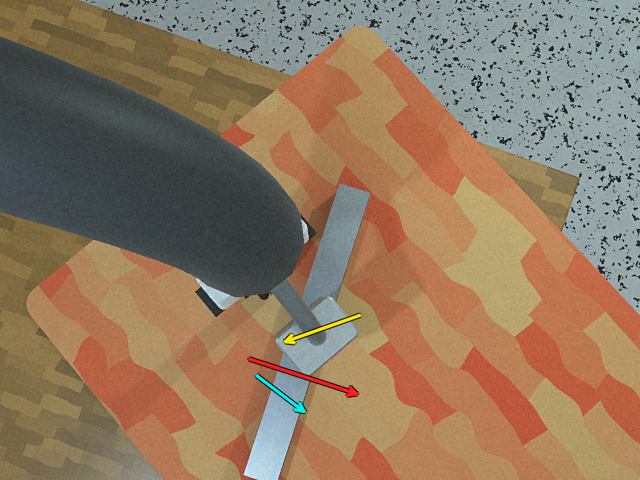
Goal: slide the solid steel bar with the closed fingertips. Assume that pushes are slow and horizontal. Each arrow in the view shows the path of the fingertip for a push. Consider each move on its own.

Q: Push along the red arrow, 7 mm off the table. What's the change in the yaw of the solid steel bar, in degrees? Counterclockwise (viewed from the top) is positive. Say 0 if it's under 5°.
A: 32

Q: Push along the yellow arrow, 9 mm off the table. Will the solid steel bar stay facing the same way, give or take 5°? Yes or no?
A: Yes
